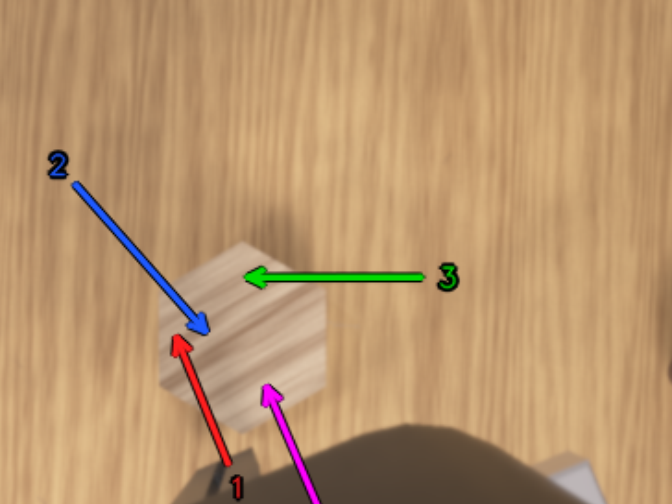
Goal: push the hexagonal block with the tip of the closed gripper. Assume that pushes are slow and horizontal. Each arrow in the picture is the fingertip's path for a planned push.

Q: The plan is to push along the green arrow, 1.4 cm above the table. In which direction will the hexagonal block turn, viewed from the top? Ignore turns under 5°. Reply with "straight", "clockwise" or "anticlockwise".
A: anticlockwise
